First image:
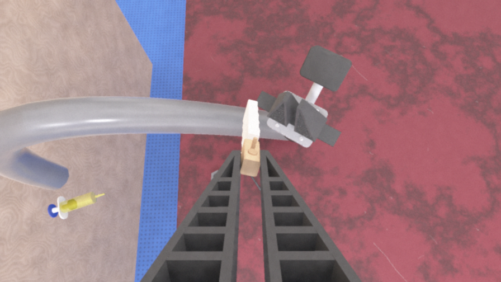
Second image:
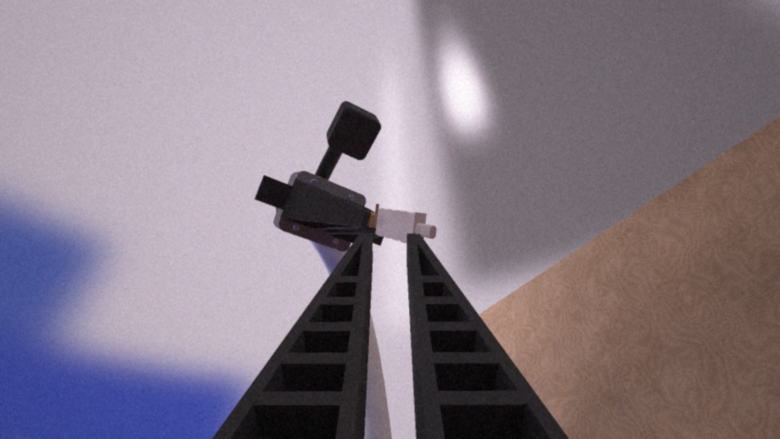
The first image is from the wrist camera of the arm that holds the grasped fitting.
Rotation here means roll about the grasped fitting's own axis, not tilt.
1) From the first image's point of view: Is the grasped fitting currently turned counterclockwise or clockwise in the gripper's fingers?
clockwise
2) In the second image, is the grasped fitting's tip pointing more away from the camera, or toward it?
toward
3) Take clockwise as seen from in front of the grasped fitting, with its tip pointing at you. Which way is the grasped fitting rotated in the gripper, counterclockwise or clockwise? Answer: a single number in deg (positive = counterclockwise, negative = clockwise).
14
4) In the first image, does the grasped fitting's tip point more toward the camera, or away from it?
away
